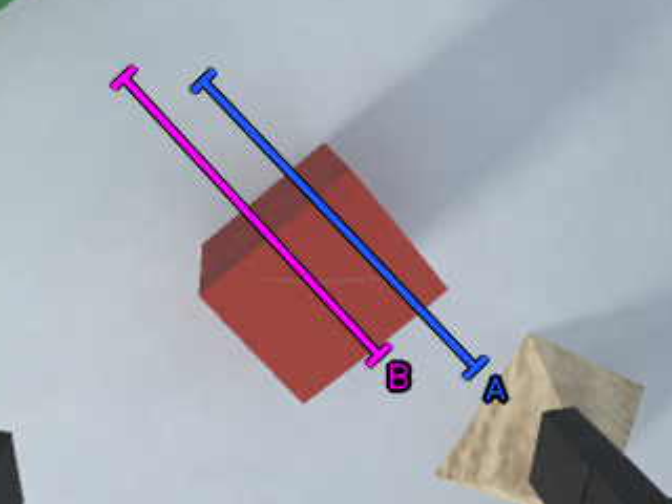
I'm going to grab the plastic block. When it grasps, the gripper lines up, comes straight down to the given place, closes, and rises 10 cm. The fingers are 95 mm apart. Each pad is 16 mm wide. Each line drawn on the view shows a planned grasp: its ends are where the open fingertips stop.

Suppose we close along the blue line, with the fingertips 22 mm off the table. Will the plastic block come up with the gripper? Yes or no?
Yes
